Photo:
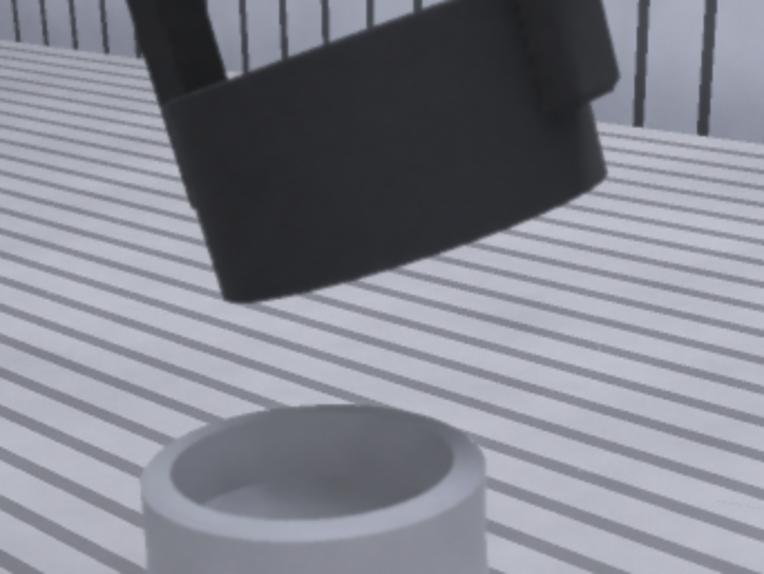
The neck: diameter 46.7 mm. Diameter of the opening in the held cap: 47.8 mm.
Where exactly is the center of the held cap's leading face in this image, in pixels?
(409, 237)
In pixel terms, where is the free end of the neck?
(310, 463)
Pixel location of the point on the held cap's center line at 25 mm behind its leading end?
(357, 50)
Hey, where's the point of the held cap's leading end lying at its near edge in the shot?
(408, 264)
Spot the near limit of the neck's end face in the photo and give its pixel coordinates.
(307, 531)
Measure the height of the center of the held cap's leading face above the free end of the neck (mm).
26.3 mm
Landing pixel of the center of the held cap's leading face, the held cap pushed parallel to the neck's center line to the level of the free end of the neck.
(412, 421)
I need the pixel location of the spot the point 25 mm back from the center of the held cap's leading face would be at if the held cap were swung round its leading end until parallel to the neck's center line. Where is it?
(407, 42)
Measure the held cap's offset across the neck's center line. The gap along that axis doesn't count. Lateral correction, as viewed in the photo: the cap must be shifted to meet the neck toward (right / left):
Left
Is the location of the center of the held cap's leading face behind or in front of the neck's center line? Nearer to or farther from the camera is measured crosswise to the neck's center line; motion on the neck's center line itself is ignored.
Behind
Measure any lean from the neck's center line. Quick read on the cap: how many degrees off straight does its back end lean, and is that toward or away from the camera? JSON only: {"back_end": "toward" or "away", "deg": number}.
{"back_end": "away", "deg": 9}
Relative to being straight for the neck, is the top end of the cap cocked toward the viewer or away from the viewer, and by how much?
Away from the viewer, 9°
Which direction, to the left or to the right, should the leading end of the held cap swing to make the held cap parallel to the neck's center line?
Left
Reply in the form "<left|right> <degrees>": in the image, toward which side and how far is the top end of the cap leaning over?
left 14
